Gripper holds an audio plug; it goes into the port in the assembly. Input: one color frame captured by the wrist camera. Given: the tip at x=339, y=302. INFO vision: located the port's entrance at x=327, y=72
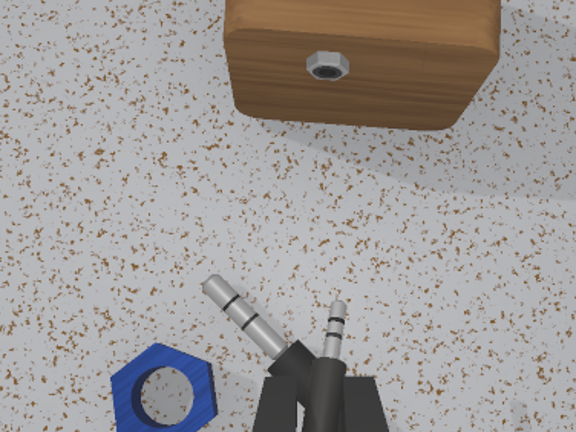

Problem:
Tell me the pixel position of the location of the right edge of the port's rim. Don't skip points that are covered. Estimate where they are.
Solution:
x=336, y=73

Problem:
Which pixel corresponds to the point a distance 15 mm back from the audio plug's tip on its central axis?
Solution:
x=329, y=368

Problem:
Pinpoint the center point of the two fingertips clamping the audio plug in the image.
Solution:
x=319, y=393

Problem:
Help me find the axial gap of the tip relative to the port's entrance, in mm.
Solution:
57

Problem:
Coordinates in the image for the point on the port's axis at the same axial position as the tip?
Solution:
x=315, y=306

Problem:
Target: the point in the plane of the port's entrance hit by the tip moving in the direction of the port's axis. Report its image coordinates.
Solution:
x=350, y=51

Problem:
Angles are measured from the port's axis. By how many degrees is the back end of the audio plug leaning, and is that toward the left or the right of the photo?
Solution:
6°, toward the left.

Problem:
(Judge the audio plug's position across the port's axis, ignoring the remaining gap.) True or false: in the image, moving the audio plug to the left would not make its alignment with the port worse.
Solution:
True

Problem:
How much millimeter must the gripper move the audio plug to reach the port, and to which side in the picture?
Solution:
5 mm to the left

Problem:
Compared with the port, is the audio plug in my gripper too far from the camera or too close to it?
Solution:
It's too close to the camera.

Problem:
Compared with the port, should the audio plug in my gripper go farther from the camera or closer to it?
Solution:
It should go farther from the camera.

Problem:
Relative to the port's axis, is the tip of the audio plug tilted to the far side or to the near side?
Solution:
far side

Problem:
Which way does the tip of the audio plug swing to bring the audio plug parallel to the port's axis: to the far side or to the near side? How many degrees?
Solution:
19° to the near side

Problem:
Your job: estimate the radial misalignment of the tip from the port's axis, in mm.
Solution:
13
